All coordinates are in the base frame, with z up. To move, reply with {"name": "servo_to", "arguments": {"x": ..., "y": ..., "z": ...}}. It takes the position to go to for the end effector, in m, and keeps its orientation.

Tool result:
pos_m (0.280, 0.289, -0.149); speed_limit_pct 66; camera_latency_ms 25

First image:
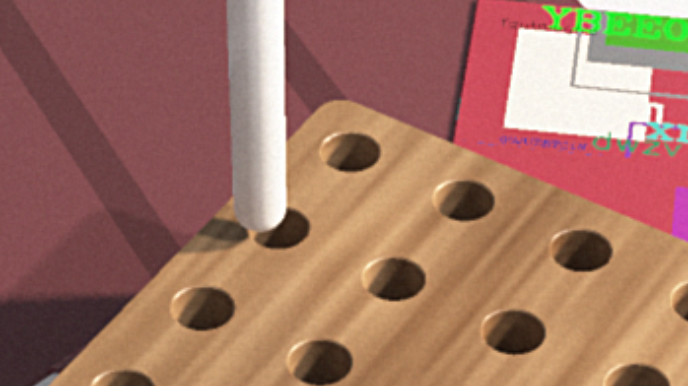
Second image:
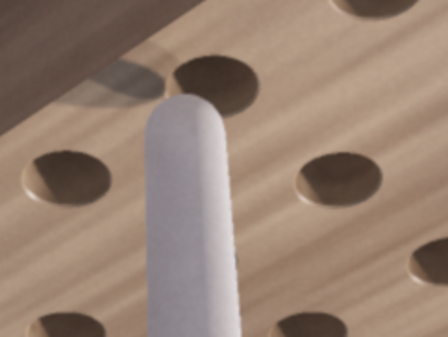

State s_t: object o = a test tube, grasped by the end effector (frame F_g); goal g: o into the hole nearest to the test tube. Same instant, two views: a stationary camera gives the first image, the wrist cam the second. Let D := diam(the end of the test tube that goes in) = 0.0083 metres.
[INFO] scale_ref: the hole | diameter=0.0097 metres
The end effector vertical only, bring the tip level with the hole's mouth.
{"name": "servo_to", "arguments": {"x": 0.280, "y": 0.289, "z": -0.151}}
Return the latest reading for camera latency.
25 ms
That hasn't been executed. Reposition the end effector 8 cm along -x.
{"name": "servo_to", "arguments": {"x": 0.200, "y": 0.289, "z": -0.149}}
